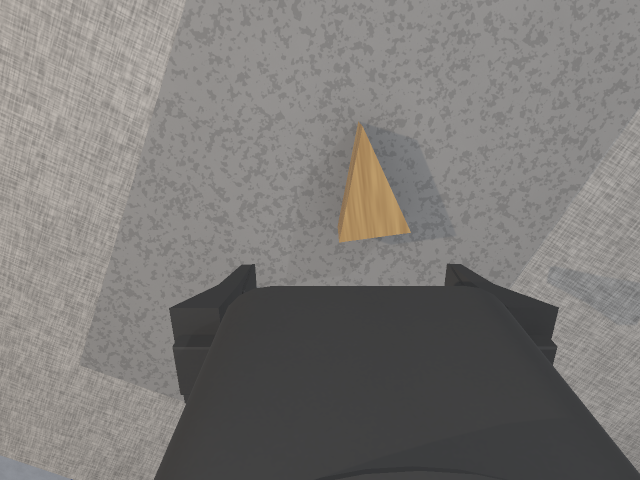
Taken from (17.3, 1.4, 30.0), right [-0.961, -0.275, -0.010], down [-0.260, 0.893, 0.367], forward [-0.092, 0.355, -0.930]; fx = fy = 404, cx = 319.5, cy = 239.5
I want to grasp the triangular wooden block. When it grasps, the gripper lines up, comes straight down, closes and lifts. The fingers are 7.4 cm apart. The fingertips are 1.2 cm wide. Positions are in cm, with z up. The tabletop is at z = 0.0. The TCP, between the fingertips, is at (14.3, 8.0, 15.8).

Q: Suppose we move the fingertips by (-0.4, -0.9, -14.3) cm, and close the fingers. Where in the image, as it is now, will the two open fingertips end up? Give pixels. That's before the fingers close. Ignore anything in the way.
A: (296, 177) and (399, 177)

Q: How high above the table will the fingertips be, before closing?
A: 1.4 cm

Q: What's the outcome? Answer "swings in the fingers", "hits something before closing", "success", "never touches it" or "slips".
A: success

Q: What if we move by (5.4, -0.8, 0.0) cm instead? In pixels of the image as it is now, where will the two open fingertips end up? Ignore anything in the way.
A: (118, 221) and (316, 220)

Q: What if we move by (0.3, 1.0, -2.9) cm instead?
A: (254, 266) and (412, 266)

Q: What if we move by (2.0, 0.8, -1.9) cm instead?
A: (214, 261) and (382, 260)

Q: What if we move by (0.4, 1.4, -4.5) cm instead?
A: (255, 259) and (401, 259)

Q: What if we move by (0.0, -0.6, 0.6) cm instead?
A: (256, 272) and (455, 271)

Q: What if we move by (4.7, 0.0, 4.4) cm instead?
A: (65, 307) and (330, 306)

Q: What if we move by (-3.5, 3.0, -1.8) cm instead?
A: (321, 333) and (480, 333)

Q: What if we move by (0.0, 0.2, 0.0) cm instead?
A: (255, 282) and (443, 281)
